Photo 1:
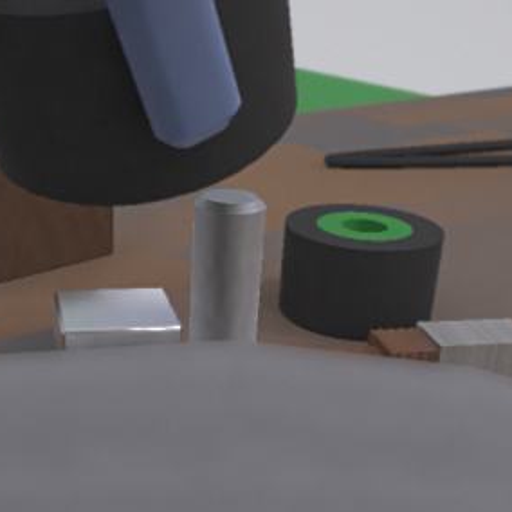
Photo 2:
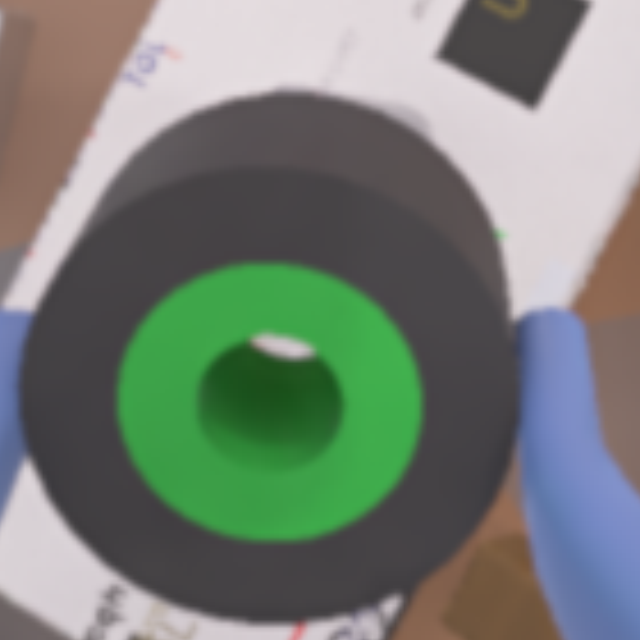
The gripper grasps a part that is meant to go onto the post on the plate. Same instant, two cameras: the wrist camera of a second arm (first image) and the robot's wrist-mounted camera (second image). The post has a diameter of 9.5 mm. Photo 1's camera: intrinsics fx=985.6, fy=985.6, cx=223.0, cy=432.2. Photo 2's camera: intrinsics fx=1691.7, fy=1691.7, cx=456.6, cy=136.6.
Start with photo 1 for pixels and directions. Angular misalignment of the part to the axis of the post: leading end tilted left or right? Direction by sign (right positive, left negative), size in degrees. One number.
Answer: 11
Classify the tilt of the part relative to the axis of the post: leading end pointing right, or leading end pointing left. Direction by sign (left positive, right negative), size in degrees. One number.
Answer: -11
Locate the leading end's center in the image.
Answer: (145, 121)
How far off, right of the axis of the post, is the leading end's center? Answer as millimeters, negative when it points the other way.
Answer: -10.9
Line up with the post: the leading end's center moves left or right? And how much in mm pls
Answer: Right, 10.9 mm
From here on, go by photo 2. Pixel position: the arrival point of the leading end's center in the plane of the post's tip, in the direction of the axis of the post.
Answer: (327, 288)
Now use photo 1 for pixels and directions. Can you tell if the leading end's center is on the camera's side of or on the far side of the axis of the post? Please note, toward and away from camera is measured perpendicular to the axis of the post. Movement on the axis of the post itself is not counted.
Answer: Camera's side
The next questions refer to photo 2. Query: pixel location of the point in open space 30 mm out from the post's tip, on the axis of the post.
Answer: (170, 124)
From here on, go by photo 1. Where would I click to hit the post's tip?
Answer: (230, 196)
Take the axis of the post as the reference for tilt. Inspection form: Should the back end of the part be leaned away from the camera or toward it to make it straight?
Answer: The back end should be leaned 18° away from the camera.
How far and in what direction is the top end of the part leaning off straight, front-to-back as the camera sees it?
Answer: 18° toward the camera
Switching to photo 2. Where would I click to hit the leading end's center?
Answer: (293, 296)
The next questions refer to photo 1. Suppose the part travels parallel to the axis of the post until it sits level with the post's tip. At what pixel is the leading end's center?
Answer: (143, 211)
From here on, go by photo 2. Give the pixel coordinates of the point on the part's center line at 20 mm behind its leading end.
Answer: (271, 399)
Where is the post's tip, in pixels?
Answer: (289, 135)
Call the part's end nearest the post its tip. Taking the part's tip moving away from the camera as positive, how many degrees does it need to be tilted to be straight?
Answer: -10°
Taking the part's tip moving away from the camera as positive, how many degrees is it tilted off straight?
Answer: 10°
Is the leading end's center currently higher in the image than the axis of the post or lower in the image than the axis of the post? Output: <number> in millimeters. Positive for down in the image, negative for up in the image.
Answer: 14.0
